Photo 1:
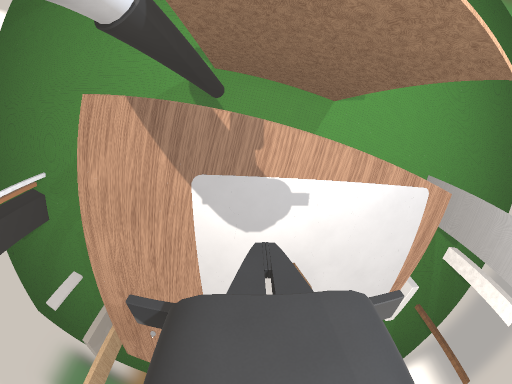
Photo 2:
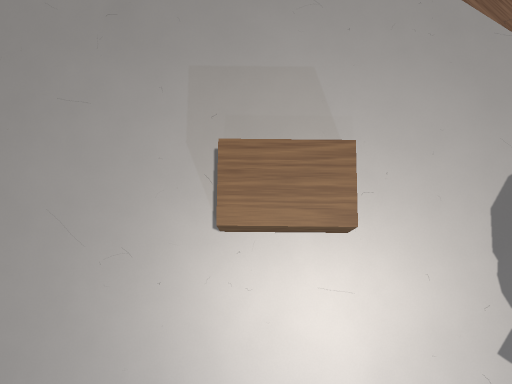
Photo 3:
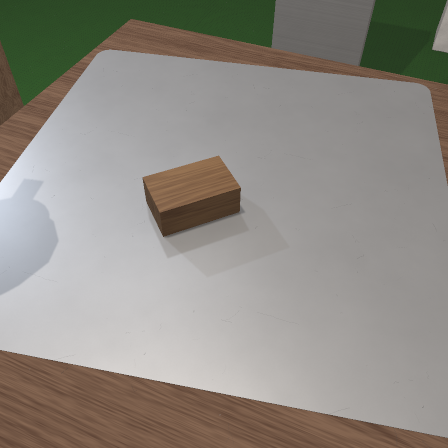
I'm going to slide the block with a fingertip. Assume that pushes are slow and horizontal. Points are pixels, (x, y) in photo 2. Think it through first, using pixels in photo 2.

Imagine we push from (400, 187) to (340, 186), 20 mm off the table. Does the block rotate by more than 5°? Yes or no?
Center of mass: (285, 187)
The line of the push goes through the center of mass.
That leaves almost no lever to turn it.
Answer: No
